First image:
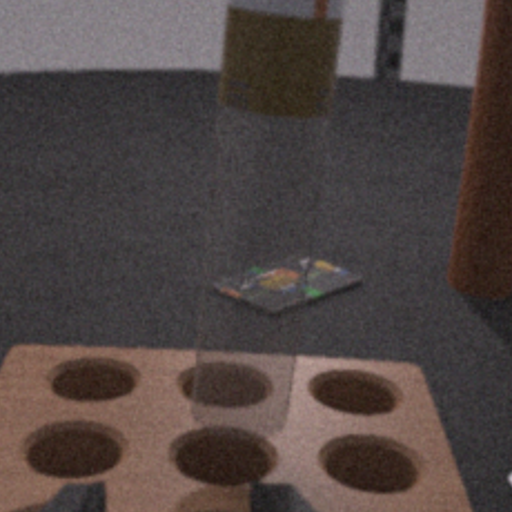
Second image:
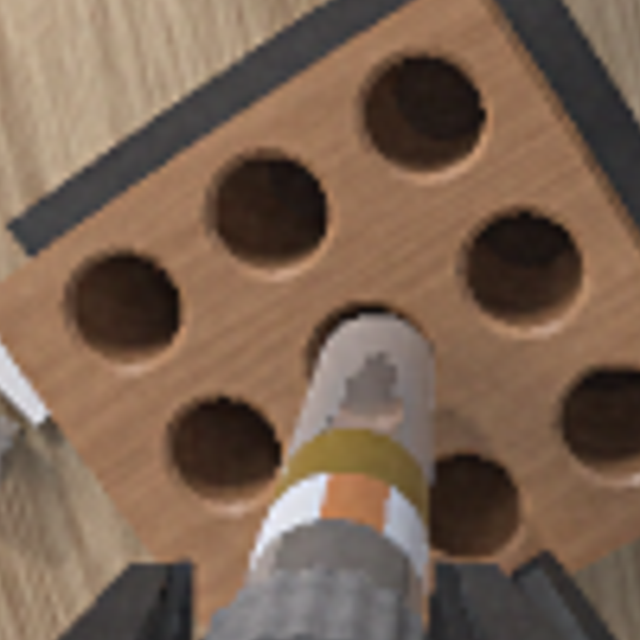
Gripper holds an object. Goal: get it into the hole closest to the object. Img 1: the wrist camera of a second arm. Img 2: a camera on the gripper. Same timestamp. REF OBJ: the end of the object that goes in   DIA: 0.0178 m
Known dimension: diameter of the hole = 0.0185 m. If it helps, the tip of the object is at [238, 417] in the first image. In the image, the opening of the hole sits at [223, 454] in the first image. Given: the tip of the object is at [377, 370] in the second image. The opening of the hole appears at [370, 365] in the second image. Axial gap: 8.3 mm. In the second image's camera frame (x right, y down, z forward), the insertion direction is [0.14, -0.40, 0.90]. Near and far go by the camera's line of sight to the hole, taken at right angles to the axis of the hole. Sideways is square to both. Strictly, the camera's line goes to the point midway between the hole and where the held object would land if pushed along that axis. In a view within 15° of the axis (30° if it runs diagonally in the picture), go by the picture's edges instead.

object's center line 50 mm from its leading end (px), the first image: [269, 156]
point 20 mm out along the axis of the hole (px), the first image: [228, 360]
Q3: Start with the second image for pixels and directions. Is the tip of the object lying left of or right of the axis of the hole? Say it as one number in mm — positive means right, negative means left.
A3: +1.3
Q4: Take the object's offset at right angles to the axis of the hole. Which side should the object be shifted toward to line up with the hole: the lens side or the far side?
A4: the far side
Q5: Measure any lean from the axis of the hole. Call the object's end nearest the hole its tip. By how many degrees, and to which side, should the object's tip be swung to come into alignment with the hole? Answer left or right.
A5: 3 degrees, right
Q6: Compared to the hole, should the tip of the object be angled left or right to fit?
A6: Right.
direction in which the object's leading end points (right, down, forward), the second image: [0.09, -0.41, 0.91]
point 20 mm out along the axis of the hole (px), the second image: [355, 399]
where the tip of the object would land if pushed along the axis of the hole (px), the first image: [236, 454]
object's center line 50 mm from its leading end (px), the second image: [357, 476]
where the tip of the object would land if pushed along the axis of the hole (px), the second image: [382, 356]
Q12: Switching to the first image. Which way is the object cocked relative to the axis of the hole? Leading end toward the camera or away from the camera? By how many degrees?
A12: away, 2°
